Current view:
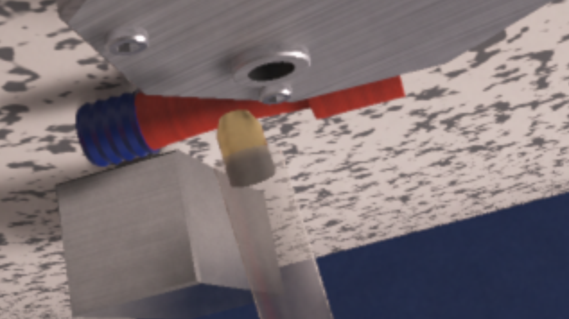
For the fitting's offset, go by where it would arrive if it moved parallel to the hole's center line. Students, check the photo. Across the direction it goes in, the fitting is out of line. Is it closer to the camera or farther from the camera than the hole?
Farther
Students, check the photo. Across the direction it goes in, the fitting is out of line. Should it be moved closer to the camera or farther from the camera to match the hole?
Closer
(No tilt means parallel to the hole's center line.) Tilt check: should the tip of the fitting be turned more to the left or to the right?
right
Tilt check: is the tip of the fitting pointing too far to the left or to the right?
left
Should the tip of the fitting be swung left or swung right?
It should be swung right.
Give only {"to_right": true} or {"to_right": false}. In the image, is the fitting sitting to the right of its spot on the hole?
{"to_right": false}
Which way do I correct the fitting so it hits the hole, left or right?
right
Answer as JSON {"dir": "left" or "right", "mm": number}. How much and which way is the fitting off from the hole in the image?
{"dir": "left", "mm": 7}
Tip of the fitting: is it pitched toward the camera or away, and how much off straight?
Away, 2.4°
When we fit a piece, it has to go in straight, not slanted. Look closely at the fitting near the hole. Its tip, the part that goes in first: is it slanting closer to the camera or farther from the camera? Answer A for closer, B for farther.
B
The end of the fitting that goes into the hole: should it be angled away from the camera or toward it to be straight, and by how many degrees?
Toward the camera, 2.4°
